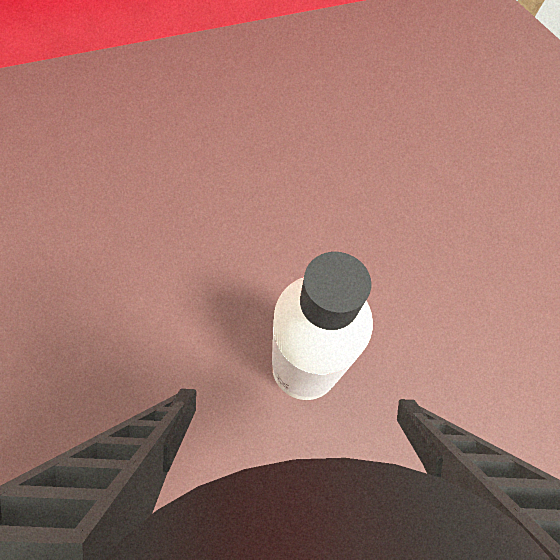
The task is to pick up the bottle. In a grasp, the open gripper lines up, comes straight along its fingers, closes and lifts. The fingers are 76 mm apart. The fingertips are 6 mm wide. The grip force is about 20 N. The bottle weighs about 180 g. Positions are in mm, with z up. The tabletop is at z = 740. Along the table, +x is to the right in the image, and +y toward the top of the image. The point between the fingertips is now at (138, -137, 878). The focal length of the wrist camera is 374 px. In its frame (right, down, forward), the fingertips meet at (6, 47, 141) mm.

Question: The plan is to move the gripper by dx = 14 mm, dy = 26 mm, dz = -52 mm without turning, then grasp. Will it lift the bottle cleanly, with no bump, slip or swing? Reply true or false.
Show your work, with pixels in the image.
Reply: Open fingertips: (244, 364) and (387, 371)
Their height above the table: 87 mm
Way in: clear.
The fingers overlap it by 10 mm from their tips.
They meet a corner or a slope.
That's too steep for friction to hold.
Answer: false

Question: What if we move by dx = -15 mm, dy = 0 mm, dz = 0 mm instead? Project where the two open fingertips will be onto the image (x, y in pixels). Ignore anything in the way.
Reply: (156, 400) and (358, 409)
